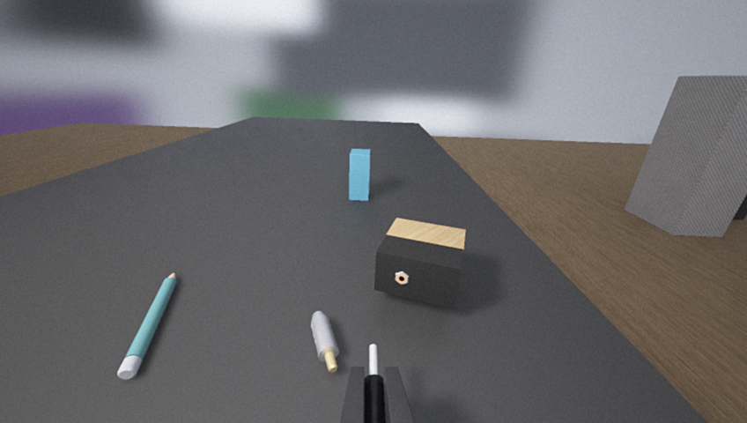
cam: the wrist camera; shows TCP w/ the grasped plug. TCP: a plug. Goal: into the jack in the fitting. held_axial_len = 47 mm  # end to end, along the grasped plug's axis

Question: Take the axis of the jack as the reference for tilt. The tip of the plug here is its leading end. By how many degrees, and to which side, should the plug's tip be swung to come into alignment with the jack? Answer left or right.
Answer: 20.4 degrees, right
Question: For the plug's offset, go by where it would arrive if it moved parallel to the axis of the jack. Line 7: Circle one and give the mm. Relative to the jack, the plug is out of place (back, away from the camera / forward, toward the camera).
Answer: Forward, toward the camera, 2.0 mm
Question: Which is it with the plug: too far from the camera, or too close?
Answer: Too close to the camera, 2.0 mm.
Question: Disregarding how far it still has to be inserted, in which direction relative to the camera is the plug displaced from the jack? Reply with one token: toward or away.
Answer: toward
